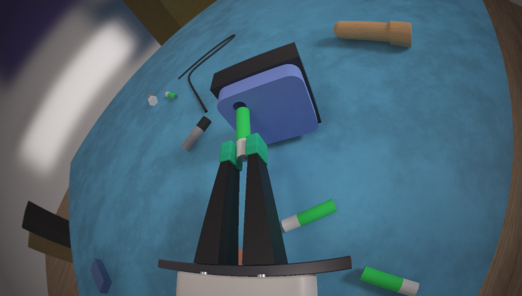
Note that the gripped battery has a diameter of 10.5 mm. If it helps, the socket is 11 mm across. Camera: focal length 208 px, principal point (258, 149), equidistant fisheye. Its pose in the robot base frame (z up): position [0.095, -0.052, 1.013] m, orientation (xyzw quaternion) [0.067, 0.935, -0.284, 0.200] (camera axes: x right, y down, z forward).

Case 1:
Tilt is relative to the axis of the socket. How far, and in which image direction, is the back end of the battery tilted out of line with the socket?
3° to the right
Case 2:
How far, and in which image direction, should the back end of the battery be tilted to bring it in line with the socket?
3° to the left
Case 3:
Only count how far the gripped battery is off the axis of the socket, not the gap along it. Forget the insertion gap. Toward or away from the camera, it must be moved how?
Toward the camera
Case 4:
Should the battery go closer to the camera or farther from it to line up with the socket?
Closer
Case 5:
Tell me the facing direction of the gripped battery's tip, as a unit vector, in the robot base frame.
[0.04, -1.00, 0.04]
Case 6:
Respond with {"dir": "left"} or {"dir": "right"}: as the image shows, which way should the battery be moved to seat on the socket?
{"dir": "left"}
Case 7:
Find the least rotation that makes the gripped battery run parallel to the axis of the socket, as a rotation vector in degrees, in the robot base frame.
[3, 0, -3]
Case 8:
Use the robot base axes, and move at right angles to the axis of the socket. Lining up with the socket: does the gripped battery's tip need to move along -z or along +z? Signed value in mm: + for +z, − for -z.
+5.0
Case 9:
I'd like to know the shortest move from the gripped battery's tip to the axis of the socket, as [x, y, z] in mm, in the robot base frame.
[0.2, 0.0, 5.0]
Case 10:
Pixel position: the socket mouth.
(239, 106)
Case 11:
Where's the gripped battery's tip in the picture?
(242, 111)
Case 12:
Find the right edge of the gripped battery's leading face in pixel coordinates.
(249, 111)
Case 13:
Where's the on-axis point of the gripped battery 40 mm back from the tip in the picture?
(244, 153)
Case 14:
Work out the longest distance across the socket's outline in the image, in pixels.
14 px
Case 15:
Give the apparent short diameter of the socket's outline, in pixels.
10 px
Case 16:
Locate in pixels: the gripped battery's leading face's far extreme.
(242, 115)
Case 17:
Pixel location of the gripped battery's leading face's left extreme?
(236, 111)
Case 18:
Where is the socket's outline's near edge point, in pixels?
(240, 101)
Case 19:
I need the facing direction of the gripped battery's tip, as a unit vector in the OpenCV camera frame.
[-0.07, -0.84, 0.54]
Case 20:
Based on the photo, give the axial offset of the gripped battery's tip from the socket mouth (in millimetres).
0.4 mm
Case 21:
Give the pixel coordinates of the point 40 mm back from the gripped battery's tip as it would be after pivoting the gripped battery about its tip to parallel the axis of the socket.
(240, 153)
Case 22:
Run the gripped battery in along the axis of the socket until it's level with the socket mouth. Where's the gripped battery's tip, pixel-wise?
(242, 110)
